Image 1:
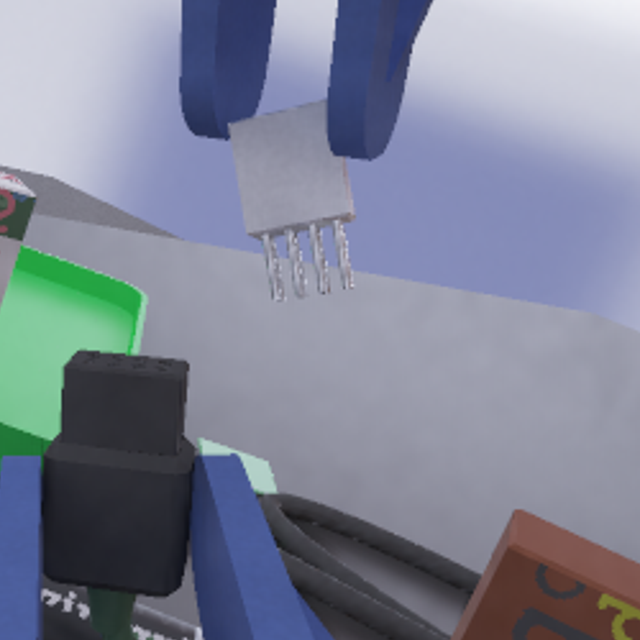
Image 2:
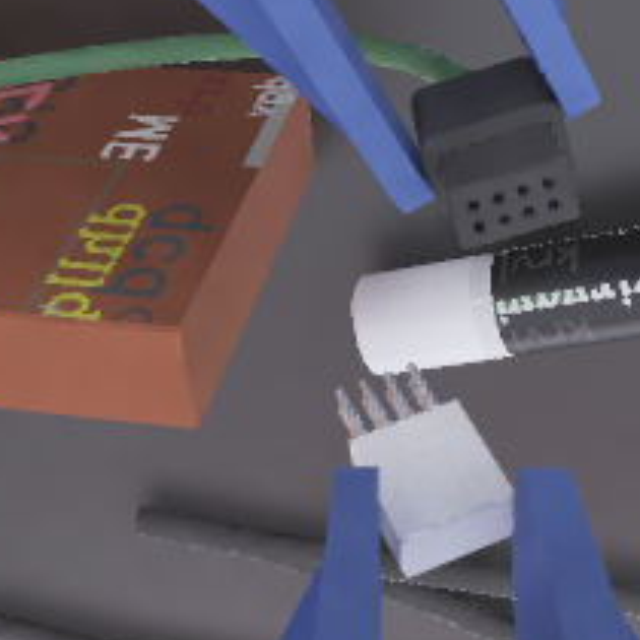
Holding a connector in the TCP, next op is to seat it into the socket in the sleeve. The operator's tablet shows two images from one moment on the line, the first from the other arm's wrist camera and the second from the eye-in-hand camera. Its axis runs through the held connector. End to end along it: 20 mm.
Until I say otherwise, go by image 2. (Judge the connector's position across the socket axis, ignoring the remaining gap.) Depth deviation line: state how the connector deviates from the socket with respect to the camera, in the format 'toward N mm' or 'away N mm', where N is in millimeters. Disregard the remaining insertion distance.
away 13.5 mm

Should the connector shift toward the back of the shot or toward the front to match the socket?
Toward the front

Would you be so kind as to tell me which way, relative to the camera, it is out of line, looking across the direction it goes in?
Away from the camera

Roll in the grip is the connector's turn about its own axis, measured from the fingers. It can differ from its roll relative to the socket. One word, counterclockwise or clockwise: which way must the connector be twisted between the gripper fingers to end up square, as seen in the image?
clockwise

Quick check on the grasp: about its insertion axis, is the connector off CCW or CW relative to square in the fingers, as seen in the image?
CCW

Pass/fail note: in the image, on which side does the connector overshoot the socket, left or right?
Left

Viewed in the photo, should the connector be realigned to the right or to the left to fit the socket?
Right

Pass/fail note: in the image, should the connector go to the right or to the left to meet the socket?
To the right

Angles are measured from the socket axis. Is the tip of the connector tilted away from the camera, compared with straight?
No

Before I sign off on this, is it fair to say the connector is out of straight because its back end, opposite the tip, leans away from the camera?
Yes

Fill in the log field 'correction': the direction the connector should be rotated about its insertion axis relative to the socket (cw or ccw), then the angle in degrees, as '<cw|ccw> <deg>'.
ccw 8.9

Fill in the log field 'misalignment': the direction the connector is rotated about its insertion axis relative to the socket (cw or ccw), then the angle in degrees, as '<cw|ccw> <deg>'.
cw 8.9

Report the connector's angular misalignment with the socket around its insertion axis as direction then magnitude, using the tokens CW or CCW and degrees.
CW 8.9

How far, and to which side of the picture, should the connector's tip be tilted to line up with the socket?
16.2° to the right
